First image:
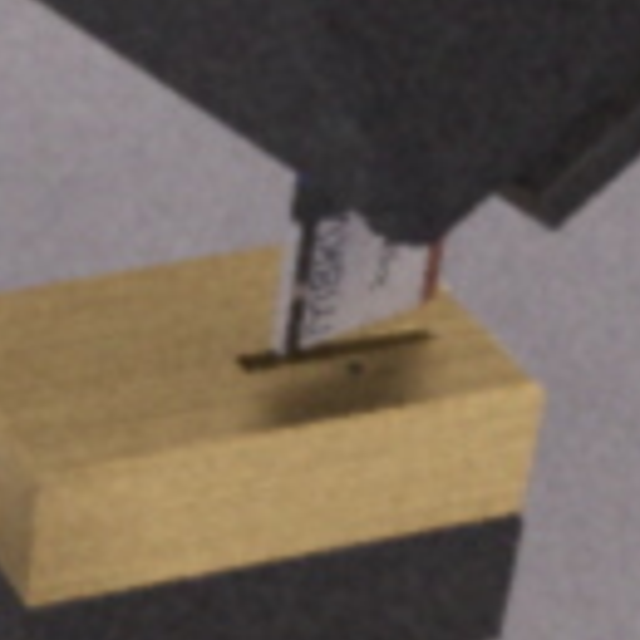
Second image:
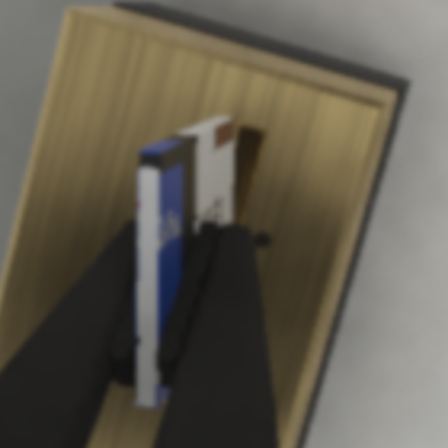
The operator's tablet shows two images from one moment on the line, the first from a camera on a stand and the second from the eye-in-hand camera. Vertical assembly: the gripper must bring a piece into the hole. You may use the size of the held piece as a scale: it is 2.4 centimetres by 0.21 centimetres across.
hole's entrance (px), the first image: (335, 348)
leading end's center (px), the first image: (353, 323)
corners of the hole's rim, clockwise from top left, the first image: (236, 358), (422, 324), (434, 337), (247, 372)
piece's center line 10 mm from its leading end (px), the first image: (364, 254)
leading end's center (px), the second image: (223, 218)
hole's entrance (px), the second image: (225, 228)
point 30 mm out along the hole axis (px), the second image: (158, 287)
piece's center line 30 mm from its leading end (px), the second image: (153, 276)
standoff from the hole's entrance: 3 mm
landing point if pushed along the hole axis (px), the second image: (228, 213)
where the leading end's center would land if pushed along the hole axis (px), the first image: (349, 345)
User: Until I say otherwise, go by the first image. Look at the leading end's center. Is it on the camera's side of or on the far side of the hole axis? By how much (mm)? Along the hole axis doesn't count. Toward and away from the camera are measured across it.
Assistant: far side, 1 mm
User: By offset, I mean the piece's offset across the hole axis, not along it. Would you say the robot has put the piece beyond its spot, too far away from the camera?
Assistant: Yes
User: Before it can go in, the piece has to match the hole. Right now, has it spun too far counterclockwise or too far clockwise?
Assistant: counterclockwise
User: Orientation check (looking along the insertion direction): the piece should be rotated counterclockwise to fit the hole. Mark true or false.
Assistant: False
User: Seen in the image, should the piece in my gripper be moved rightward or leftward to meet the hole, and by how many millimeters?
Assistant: Leftward, 2 mm
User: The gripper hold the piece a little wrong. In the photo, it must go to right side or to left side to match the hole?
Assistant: Left side
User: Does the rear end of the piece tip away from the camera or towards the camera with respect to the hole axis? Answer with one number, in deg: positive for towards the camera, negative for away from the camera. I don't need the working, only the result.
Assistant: 0
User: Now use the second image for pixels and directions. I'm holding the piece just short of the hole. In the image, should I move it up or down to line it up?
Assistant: down
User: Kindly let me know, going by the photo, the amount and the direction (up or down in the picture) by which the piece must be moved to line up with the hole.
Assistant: Down, 2 mm
